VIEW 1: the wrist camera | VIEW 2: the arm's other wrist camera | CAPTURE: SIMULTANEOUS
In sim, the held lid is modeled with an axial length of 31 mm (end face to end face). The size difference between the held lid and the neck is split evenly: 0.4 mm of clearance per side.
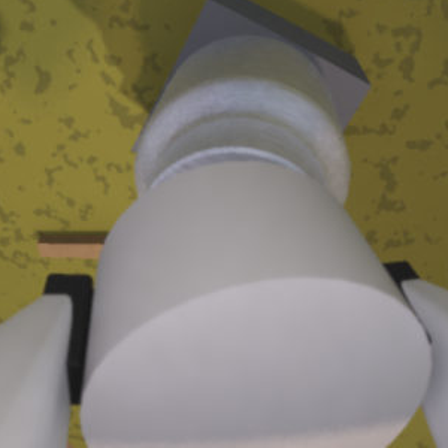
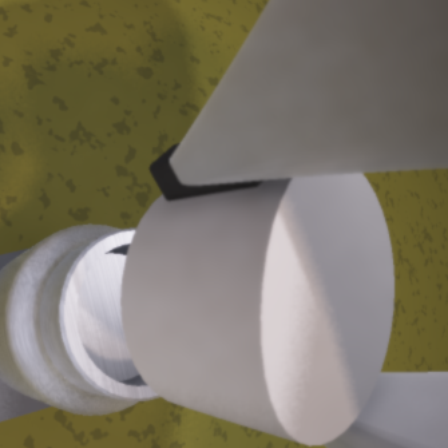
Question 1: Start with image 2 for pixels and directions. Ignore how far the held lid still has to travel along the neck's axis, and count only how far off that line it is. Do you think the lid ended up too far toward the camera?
No
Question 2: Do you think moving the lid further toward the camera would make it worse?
No
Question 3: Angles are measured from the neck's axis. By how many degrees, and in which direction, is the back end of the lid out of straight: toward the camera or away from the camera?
9°, away from the camera
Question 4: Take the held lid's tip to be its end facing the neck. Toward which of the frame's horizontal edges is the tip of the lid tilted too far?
Toward the top edge
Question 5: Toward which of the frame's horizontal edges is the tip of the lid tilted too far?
Toward the top edge
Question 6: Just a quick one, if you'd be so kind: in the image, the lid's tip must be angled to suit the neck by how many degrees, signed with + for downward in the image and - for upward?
+9°
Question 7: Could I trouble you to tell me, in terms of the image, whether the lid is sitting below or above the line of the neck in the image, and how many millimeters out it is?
Above, 2.2 mm
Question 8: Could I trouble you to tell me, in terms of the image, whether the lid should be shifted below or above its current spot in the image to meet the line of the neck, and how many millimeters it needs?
Below, 2.2 mm
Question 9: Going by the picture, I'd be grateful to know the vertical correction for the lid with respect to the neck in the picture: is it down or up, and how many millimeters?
Down, 2.2 mm
